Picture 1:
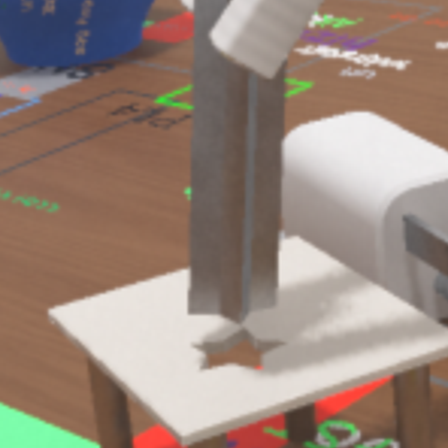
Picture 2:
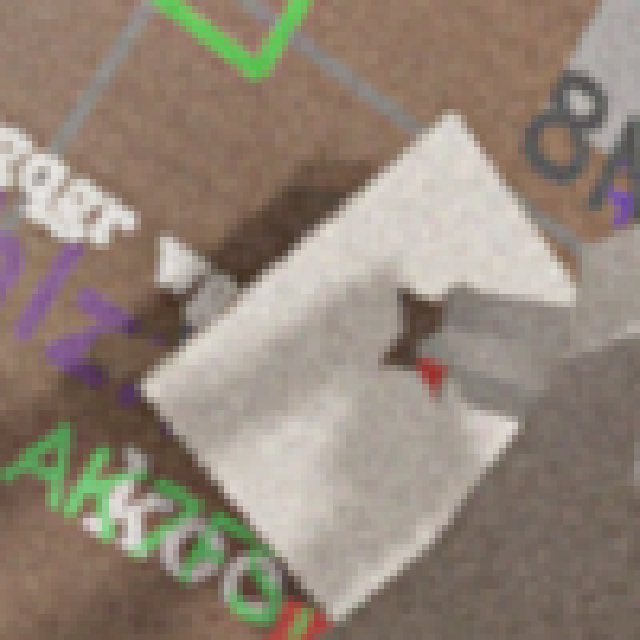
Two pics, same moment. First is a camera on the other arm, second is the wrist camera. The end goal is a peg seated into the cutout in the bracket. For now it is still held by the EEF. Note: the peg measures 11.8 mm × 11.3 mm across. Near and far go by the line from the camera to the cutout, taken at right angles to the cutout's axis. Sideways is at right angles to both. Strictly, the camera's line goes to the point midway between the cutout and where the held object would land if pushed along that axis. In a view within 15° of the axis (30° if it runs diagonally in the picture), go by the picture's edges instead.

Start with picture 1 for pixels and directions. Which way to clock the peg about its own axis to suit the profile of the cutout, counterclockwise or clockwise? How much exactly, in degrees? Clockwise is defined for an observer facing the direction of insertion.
12.8° counterclockwise

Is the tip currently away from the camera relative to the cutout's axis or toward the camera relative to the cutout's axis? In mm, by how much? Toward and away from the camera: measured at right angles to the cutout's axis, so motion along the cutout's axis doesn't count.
0.3 mm toward
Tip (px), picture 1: [229, 304]
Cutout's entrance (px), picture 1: [236, 350]
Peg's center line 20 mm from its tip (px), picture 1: [233, 161]
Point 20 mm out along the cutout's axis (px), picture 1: [219, 209]
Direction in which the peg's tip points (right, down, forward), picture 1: [-0.03, 0.93, 0.36]
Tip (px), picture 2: [474, 341]
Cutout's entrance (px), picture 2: [436, 337]
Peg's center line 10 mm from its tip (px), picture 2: [519, 352]
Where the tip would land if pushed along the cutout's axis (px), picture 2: [437, 333]
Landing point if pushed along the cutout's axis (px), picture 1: [234, 351]
